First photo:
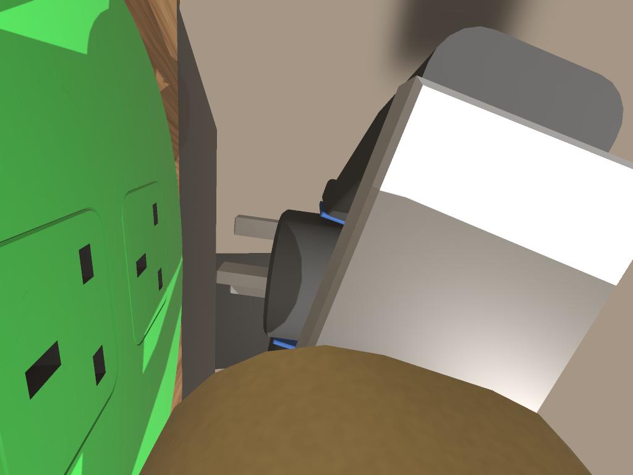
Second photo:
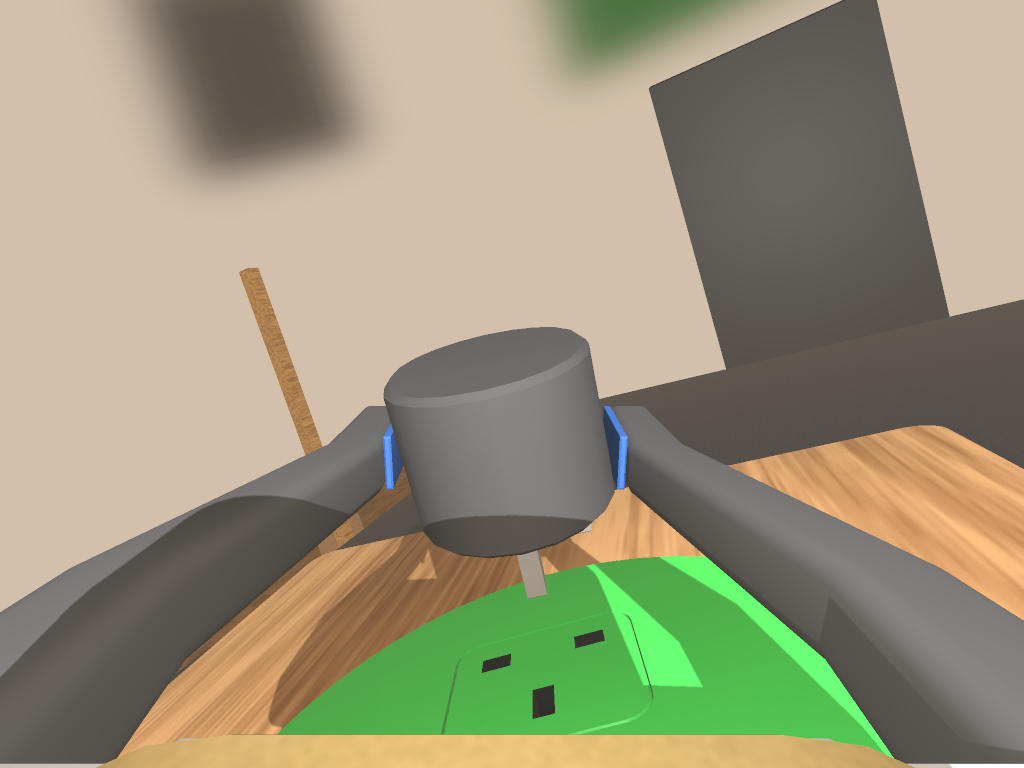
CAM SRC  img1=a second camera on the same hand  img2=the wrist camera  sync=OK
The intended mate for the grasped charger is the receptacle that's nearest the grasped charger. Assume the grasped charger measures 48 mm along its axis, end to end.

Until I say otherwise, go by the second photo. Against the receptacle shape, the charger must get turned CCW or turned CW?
CW
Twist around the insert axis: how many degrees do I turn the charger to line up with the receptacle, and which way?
1.8°, clockwise
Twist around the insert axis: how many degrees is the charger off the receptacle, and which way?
1.8°, counterclockwise
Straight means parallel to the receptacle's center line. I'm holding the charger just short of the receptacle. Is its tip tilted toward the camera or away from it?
Away from the camera.
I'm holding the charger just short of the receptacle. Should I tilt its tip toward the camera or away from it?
Toward the camera.
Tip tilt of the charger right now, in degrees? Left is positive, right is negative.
+3.7°
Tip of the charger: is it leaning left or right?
Left.
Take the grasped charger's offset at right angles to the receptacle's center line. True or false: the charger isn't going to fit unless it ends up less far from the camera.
True
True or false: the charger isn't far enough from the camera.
False
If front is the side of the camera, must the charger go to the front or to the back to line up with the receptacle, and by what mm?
To the front, 5.6 mm.
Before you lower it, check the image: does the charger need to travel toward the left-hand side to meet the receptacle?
Yes
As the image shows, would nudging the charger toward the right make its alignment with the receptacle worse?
Yes
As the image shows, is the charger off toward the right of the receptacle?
Yes
